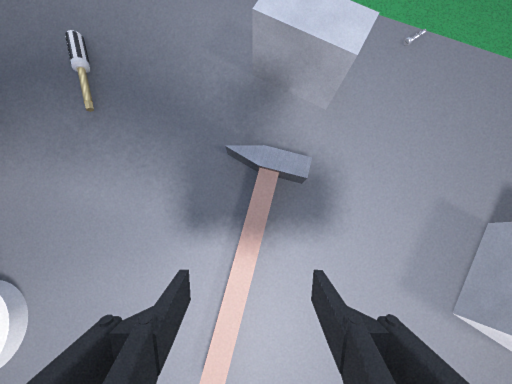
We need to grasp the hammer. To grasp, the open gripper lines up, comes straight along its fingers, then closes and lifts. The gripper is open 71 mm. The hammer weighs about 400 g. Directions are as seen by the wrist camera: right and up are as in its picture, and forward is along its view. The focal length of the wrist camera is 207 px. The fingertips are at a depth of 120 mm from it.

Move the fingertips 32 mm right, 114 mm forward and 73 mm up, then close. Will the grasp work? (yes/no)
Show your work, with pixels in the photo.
Open fingertips: [250, 174] and [312, 175]
Their height above the table: 12 mm
Way in: clear.
The fingers overlap it by 13 mm from their tips.
Width at the pads: 59 mm
Once gripped, the pads press on it about 15° from head-on.
Weight: about 400 g
Center of mass: [270, 175]
The pads can hold that.
Answer: yes

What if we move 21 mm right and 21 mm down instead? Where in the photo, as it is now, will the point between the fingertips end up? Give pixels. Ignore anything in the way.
[287, 321]

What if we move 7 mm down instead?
[251, 296]
